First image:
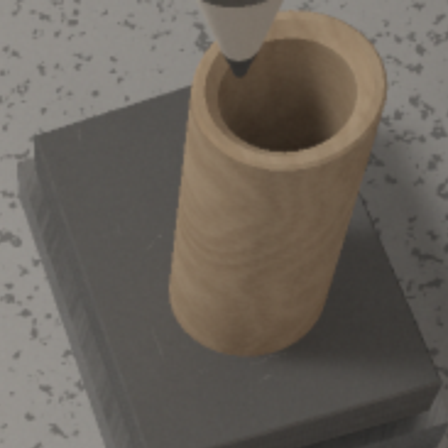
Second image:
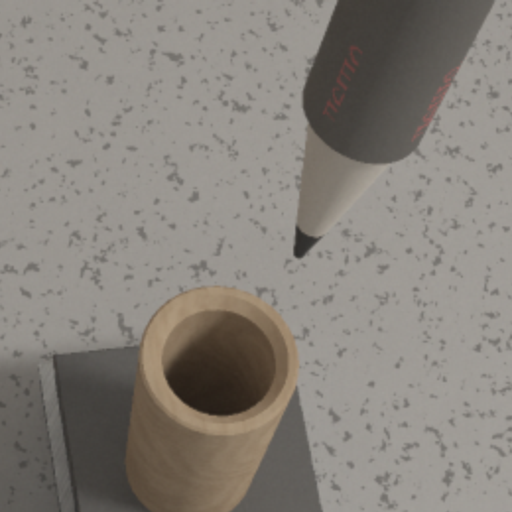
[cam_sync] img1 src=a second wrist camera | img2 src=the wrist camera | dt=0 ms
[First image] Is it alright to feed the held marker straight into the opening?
Not yet. Swing the held marker's rear end 3° right and 10° away from the camera, pivoting on its lower end. Shift the held marker 4.7 mm right and 8.8 mm away from the camera. Then slide it straight in.
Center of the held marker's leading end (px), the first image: [240, 71]
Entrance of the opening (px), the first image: [288, 86]
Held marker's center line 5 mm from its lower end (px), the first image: [240, 47]
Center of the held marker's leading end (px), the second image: [298, 254]
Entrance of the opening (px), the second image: [220, 358]
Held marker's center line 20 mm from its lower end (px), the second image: [349, 141]
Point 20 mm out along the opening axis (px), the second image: [240, 290]
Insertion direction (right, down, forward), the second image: [-0.24, 0.27, 0.93]
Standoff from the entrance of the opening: 14.8 mm
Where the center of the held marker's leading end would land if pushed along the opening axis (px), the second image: [278, 306]
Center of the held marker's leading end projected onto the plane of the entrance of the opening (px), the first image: [226, 157]
